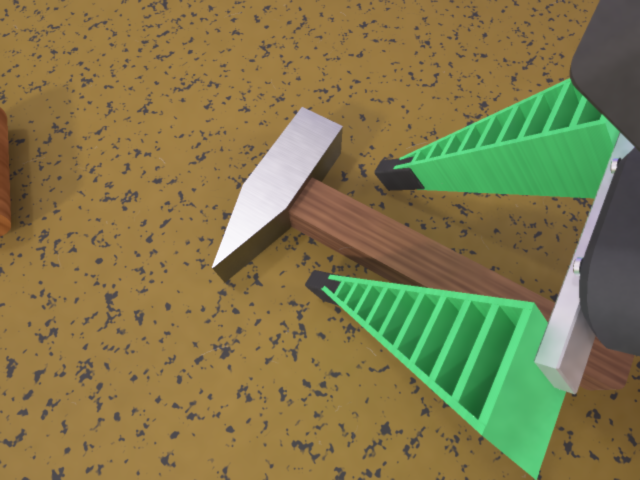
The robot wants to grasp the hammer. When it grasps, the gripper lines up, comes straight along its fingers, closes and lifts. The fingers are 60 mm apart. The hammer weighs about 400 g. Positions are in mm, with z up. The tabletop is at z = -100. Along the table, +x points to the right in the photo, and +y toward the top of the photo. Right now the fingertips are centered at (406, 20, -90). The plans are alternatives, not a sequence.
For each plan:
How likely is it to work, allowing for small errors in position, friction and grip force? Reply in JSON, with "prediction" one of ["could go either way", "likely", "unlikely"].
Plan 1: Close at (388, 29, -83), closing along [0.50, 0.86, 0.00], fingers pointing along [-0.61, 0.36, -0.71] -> {"prediction": "likely"}
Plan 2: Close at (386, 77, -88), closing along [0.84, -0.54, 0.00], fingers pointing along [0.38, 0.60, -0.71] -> {"prediction": "likely"}
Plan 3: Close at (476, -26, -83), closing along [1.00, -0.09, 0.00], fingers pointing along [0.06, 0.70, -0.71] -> {"prediction": "unlikely"}
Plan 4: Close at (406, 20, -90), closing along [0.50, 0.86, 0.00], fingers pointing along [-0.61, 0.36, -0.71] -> {"prediction": "likely"}
